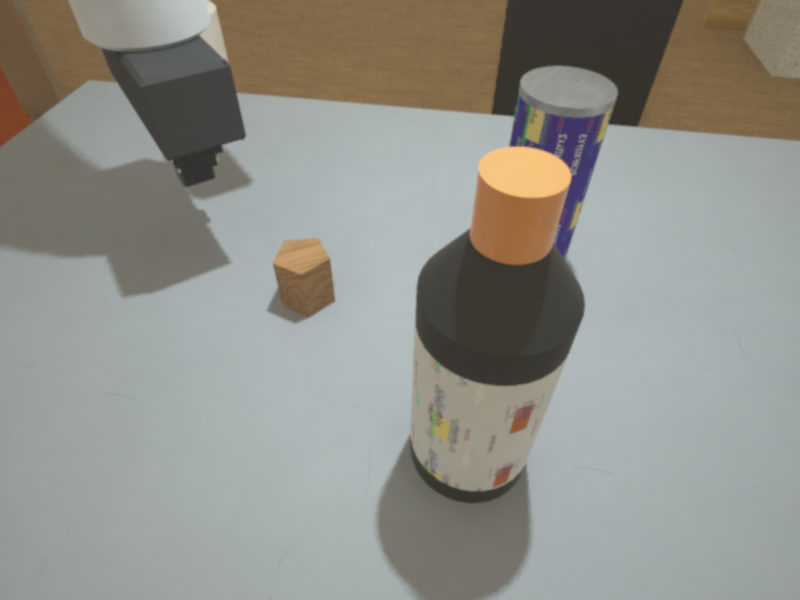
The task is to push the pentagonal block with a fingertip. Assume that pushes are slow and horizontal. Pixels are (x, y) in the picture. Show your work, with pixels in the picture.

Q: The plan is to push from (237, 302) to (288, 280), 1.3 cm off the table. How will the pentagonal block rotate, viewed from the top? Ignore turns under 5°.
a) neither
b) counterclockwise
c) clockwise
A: Center of mass: (305, 276)
Looking along the push, its line passes 1.0 cm left of the center of mass.
Pushing on the left turns it clockwise.
Answer: c
